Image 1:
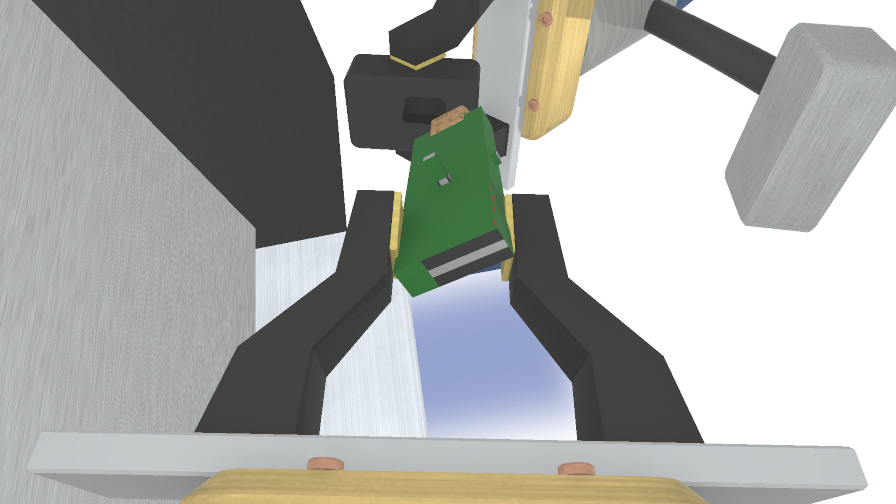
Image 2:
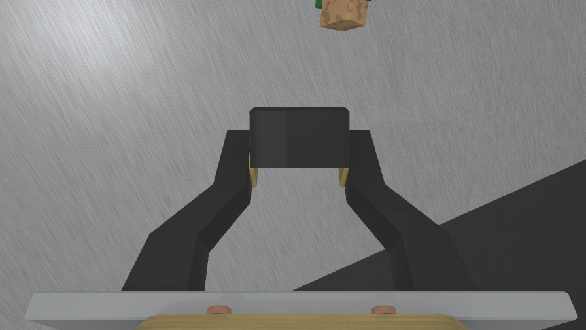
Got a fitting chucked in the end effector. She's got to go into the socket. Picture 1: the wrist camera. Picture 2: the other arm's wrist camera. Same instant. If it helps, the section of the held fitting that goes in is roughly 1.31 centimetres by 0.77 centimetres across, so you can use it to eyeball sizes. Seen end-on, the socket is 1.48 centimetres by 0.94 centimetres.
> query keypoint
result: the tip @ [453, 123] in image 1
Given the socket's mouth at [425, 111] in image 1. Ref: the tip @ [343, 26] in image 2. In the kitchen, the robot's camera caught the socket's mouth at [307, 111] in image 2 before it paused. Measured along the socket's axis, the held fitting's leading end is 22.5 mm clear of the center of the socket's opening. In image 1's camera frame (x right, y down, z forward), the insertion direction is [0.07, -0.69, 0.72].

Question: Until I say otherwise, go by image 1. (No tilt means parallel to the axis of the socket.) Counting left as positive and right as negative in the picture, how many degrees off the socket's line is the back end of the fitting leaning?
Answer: -2°
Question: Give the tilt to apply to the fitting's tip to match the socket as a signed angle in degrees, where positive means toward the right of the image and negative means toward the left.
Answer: +2°
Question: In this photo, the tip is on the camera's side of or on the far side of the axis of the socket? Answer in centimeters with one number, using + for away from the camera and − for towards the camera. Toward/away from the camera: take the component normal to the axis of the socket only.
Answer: -1.06
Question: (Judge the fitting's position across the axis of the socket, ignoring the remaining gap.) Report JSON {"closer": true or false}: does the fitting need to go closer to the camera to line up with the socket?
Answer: {"closer": false}
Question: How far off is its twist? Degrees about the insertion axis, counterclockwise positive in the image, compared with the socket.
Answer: +30
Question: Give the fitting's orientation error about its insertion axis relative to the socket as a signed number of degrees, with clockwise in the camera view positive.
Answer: -30°
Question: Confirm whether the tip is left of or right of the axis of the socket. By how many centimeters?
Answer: 0.89 cm right
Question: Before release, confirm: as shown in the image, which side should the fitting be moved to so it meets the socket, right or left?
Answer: Left
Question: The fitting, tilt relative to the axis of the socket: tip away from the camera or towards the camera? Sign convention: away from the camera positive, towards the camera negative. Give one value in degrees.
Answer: 6
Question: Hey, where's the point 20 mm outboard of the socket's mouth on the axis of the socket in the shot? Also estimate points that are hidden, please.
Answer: [418, 145]
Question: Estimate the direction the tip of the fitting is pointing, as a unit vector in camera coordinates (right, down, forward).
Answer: [0.01, -0.62, 0.78]
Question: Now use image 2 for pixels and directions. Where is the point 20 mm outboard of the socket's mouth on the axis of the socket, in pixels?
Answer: [307, 44]
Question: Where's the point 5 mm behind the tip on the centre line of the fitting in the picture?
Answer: [345, 6]
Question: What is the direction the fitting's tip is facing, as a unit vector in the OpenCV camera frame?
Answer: [-0.10, 0.99, 0.14]
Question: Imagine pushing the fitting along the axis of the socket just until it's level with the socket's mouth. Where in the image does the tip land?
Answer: [342, 108]
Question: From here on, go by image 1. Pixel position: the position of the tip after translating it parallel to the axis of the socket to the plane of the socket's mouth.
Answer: [457, 85]
